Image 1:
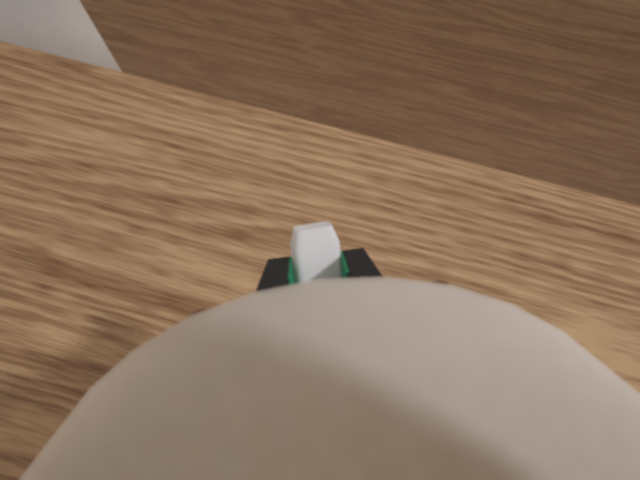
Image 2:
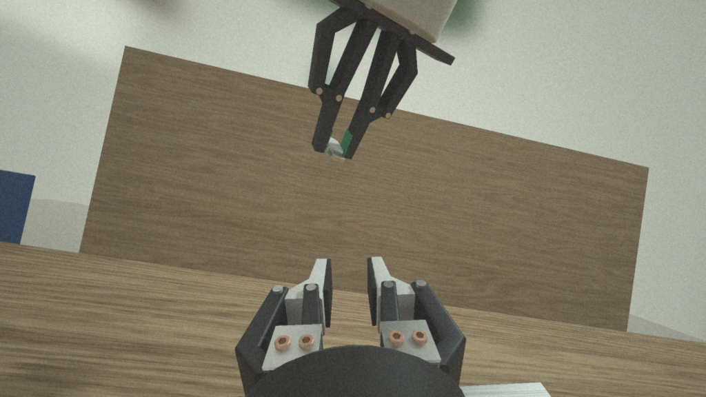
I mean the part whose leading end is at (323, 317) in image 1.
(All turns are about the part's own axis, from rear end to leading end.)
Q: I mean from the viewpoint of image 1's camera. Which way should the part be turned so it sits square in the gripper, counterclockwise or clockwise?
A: Clockwise
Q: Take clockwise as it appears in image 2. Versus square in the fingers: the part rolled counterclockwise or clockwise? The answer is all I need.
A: Clockwise
